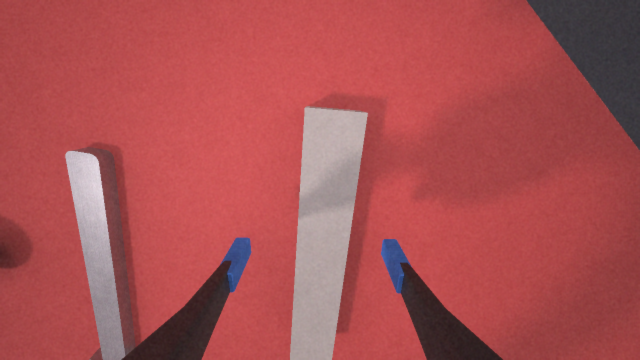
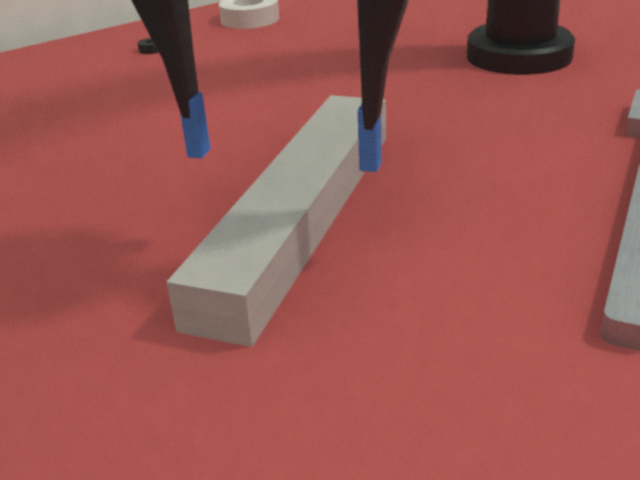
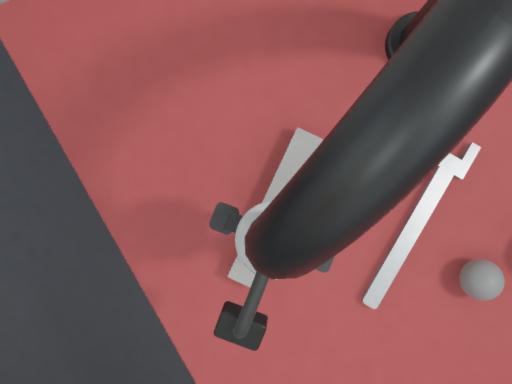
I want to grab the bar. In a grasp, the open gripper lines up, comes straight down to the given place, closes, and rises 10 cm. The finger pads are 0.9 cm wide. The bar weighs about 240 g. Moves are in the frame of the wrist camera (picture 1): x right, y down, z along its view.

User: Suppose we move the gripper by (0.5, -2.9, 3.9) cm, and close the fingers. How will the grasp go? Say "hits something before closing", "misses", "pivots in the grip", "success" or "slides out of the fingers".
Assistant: success
